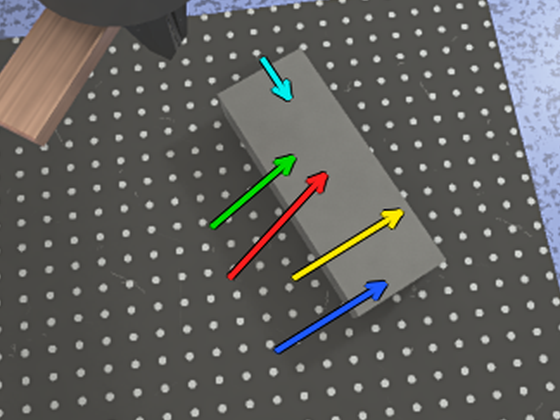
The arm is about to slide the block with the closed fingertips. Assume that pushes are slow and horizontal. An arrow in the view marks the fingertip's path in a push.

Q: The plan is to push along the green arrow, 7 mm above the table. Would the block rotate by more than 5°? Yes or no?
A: Yes
